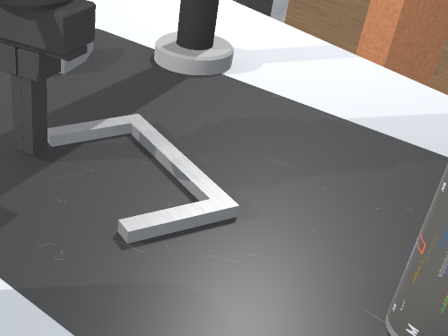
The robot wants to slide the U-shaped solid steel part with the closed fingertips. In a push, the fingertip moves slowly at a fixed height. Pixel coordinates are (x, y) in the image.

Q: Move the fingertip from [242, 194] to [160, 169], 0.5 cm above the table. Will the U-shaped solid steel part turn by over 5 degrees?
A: Yes
